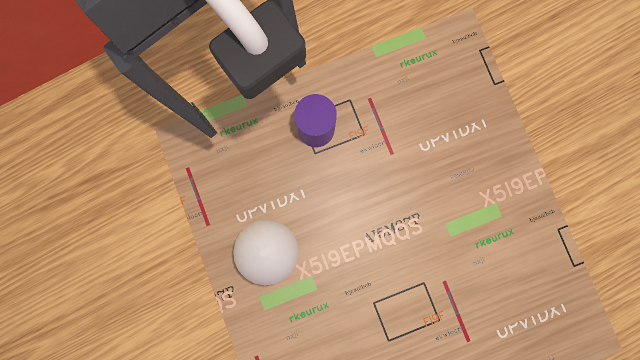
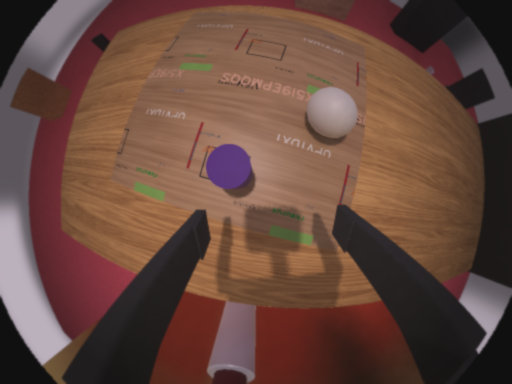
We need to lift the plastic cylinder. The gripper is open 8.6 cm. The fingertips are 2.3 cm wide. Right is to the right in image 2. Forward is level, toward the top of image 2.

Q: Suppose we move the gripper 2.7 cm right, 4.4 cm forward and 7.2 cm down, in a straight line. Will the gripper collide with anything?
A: Yes.
